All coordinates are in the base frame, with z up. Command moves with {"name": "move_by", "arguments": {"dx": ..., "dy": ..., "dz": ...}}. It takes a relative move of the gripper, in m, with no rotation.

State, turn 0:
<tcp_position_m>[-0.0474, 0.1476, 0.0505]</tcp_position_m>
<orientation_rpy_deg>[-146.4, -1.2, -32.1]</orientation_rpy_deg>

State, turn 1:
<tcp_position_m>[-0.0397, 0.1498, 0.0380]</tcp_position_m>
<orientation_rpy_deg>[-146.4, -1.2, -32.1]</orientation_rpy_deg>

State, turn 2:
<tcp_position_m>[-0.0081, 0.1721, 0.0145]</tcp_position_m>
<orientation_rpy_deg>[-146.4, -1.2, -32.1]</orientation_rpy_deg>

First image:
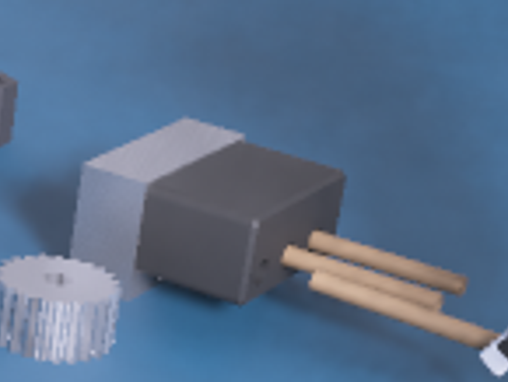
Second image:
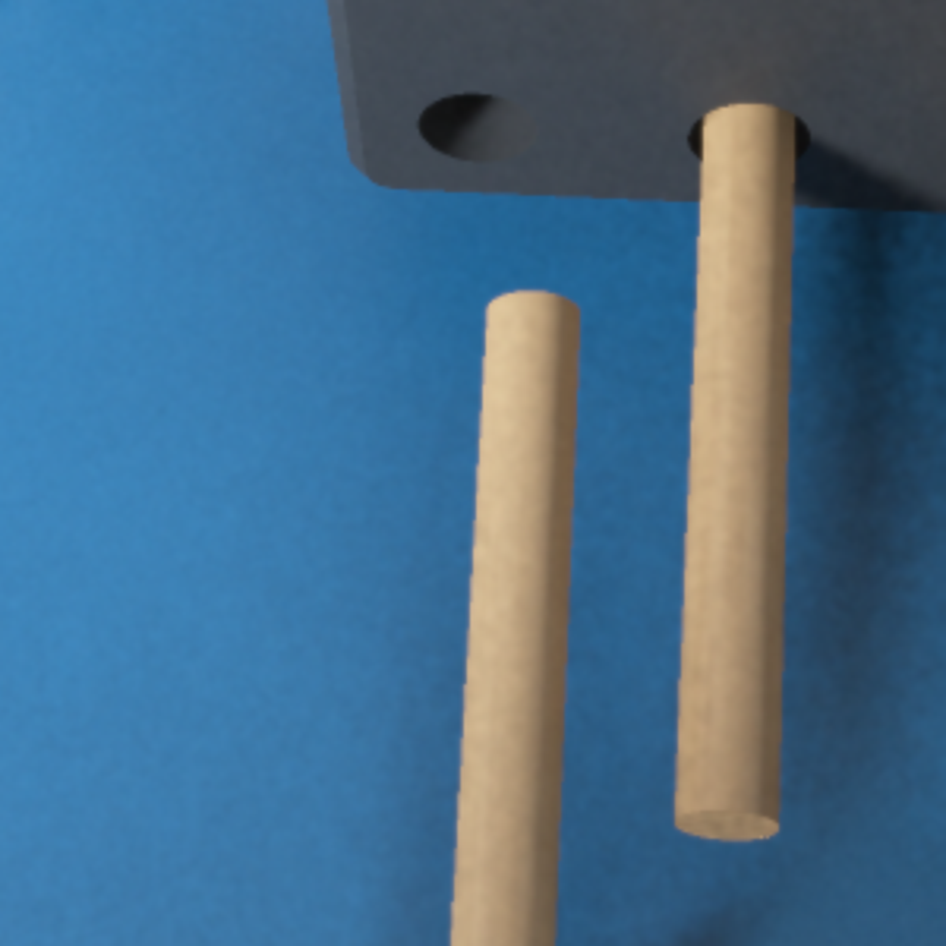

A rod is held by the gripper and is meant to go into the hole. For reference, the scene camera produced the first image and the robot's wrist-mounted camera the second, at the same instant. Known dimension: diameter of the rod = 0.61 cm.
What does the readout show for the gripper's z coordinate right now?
0.0145
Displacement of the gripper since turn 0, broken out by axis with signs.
[0.0393, 0.0245, -0.0360]
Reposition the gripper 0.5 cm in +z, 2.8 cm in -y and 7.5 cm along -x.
{"name": "move_by", "arguments": {"dx": -0.0750, "dy": -0.0280, "dz": 0.0050}}
